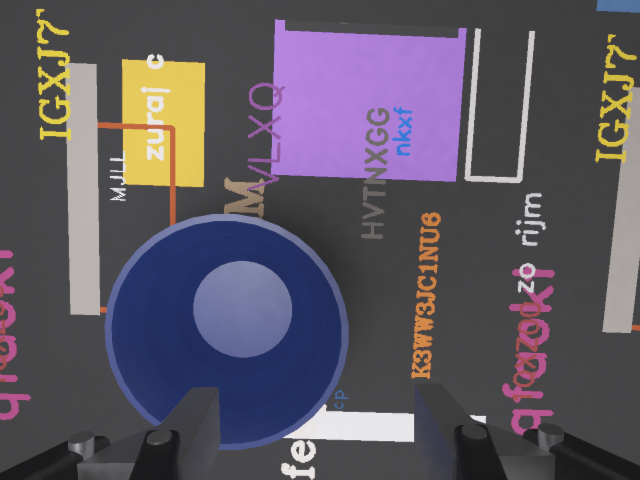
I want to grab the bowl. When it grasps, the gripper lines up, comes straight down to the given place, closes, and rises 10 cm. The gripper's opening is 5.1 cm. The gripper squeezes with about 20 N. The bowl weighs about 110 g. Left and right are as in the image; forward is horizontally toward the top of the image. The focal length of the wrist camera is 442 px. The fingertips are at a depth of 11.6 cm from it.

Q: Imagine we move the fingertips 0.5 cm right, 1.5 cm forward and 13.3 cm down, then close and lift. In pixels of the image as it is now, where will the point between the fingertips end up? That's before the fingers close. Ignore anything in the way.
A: (325, 271)

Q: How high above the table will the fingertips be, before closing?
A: 3.2 cm

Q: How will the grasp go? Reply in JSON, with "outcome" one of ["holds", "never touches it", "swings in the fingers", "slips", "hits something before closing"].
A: {"outcome": "swings in the fingers"}
